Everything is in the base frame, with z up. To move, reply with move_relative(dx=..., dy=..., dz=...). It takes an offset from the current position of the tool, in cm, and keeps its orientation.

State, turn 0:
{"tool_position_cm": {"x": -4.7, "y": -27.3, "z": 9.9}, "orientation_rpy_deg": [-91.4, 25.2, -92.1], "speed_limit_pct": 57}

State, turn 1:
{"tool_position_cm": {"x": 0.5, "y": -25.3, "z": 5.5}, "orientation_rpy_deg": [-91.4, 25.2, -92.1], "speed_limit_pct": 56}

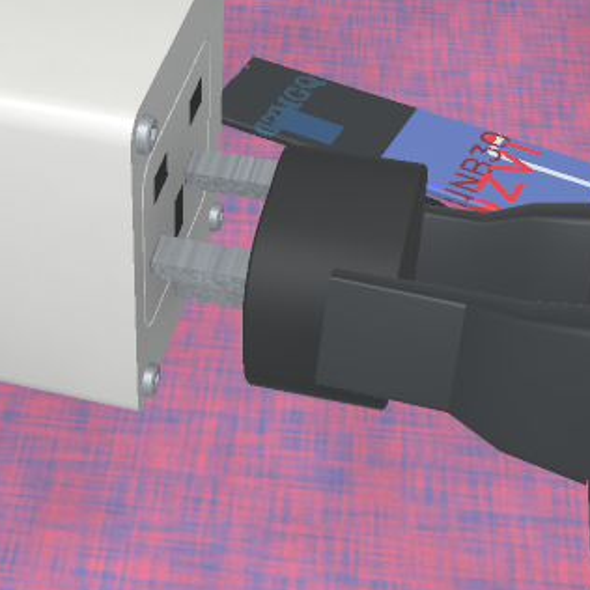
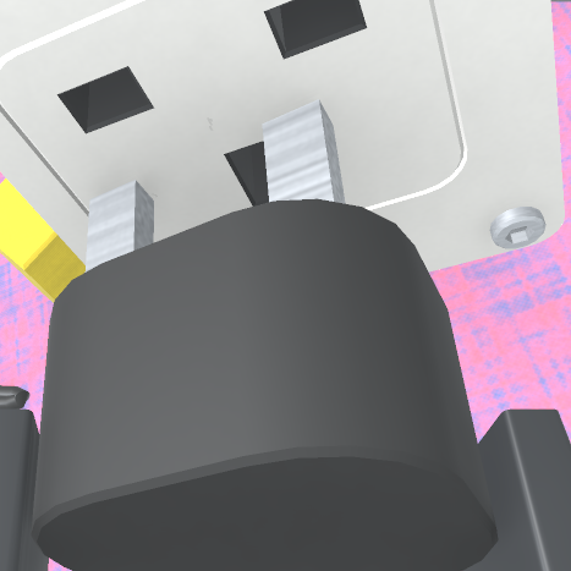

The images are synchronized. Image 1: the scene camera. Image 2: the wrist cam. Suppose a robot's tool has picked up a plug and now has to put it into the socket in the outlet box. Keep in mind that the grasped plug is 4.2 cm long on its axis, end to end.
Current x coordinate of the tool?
0.5
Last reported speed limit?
56%
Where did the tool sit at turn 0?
{"x": -4.7, "y": -27.3, "z": 9.9}
